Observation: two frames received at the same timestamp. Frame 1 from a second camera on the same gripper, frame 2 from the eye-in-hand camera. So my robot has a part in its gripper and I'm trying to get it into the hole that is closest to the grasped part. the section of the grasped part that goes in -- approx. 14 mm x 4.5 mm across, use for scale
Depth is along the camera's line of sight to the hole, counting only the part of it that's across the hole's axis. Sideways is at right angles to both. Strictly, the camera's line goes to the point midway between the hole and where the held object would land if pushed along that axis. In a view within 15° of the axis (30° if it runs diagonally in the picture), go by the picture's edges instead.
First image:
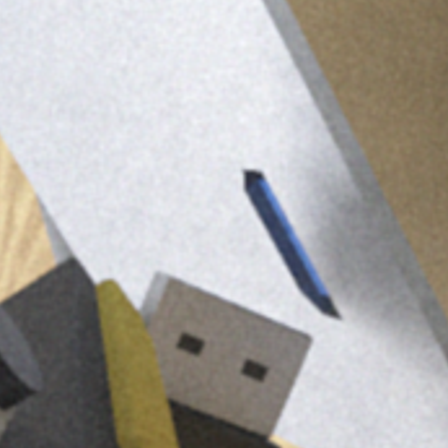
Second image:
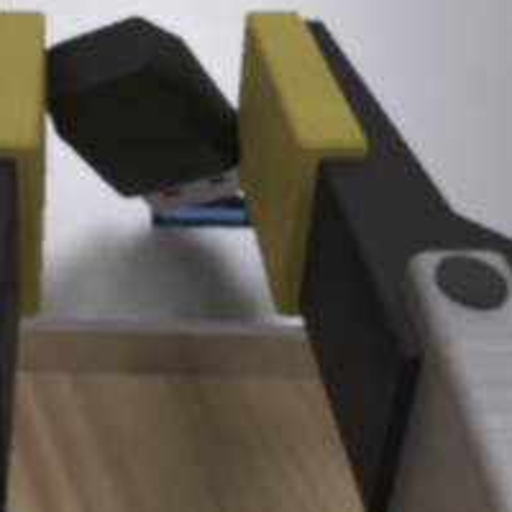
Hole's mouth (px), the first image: (287, 244)
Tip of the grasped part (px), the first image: (231, 301)
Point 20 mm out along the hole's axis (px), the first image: (92, 393)
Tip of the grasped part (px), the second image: (206, 186)
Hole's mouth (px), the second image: (204, 210)
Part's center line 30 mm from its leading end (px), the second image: (93, 57)
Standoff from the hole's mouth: 6.5 mm
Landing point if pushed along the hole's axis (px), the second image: (197, 211)
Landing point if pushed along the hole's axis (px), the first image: (293, 253)
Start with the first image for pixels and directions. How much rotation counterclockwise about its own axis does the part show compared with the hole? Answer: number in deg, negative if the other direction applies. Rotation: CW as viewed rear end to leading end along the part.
0
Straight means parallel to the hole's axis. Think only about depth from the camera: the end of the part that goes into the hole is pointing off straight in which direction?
Toward the camera
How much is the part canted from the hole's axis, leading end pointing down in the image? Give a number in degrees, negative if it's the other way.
-30
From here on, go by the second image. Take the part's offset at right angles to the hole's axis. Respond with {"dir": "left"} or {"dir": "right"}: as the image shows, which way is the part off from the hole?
{"dir": "left"}
